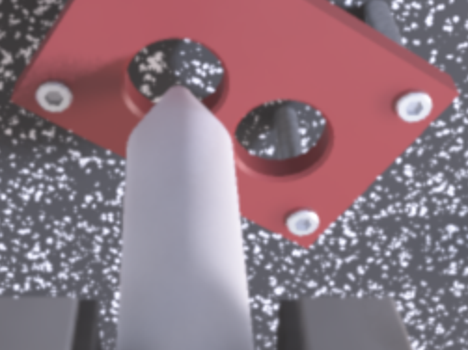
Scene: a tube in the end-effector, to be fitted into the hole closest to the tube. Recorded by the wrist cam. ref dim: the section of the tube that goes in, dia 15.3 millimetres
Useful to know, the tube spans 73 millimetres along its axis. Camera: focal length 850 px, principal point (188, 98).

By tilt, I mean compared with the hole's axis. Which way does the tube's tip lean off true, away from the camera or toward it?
Toward
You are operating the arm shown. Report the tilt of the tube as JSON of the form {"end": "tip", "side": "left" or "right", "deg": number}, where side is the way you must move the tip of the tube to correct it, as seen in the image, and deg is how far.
{"end": "tip", "side": "right", "deg": 2}
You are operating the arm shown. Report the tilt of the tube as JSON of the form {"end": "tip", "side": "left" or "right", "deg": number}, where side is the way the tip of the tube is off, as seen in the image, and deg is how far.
{"end": "tip", "side": "left", "deg": 2}
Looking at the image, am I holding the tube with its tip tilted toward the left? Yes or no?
Yes
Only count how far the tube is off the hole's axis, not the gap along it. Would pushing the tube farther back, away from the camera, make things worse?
No
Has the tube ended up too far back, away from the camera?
No
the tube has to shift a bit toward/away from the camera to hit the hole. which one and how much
away, 0.7 mm
